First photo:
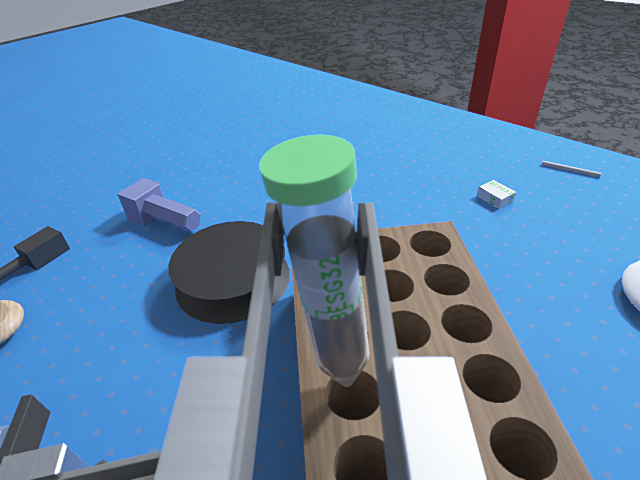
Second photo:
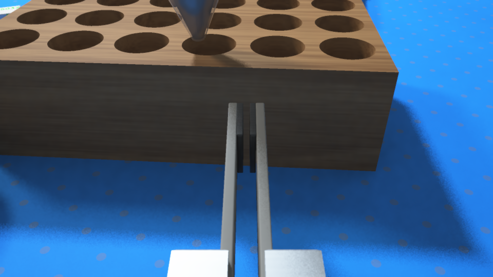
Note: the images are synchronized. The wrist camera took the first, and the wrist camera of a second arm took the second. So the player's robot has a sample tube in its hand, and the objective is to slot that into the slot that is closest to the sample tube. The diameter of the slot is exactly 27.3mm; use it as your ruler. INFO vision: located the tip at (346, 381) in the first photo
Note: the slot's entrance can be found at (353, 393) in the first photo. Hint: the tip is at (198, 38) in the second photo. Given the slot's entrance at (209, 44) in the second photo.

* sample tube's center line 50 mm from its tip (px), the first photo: (334, 313)
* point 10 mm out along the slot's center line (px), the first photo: (353, 381)
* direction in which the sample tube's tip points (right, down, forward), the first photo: [0.14, 0.76, 0.63]
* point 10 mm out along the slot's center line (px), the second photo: (208, 24)
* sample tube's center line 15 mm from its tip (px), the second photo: (195, 9)
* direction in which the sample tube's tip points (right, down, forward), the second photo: [0.02, 0.76, 0.65]
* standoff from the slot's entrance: 4 mm
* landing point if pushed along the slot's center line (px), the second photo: (199, 45)
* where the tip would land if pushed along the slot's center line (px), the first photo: (347, 385)
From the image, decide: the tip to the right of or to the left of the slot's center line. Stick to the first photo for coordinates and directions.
left
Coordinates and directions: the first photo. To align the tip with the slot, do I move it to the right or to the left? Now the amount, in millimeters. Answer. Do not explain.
right, 3 mm
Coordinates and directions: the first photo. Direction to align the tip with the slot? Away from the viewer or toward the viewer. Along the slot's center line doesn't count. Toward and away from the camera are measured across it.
toward
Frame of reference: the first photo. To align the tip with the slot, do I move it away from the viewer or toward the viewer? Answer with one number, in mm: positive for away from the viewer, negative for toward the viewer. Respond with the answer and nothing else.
-4
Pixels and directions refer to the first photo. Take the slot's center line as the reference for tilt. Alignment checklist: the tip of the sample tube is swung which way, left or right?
right
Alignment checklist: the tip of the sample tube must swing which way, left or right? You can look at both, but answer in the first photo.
left
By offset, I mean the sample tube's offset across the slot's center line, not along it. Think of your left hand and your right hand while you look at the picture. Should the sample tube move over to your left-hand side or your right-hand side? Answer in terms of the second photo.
It should move over to the right-hand side.
